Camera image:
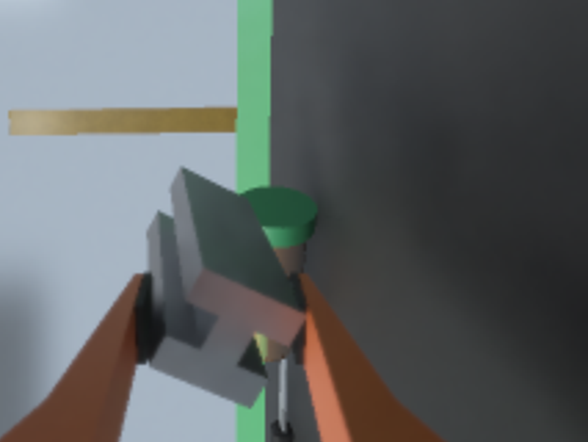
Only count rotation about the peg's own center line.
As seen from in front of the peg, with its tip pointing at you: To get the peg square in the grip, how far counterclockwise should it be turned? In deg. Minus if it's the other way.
-28.1
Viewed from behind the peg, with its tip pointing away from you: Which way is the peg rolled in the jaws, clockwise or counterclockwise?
Clockwise
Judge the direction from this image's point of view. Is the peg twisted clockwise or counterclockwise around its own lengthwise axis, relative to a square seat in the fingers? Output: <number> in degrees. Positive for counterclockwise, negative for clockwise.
-28.1
